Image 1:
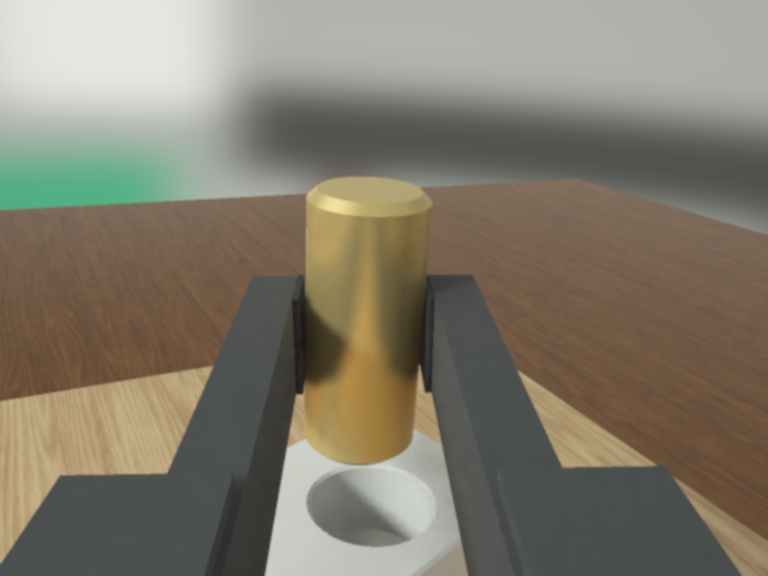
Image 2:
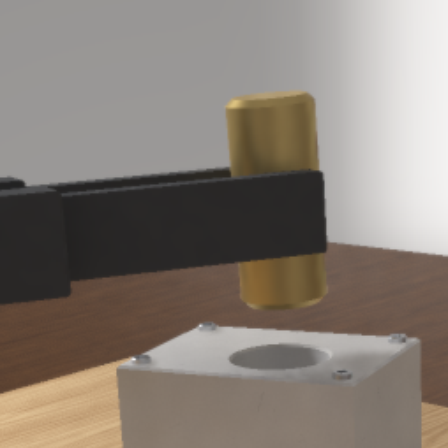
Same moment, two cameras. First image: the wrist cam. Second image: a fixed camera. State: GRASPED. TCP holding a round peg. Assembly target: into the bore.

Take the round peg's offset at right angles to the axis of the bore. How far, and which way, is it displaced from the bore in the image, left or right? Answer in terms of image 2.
1.9 mm right
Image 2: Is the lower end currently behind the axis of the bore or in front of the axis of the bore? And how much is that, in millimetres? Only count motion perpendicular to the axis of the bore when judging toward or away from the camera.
behind, 4.8 mm
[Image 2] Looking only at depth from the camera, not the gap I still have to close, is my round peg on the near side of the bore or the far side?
It's on the far side.
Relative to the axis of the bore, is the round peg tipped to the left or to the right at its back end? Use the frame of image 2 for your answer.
left
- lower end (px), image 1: (358, 437)
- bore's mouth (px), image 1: (371, 501)
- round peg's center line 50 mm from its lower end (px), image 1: (368, 232)
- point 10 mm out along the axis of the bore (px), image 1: (374, 465)
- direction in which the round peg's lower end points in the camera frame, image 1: [-0.05, 0.92, 0.38]
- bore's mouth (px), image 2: (280, 356)
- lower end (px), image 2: (284, 301)
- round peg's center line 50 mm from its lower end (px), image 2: (271, 128)
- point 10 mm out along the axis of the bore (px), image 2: (279, 323)
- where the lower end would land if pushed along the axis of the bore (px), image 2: (286, 352)
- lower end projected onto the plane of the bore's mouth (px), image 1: (355, 492)
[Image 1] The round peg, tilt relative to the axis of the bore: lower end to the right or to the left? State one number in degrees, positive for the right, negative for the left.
0.6
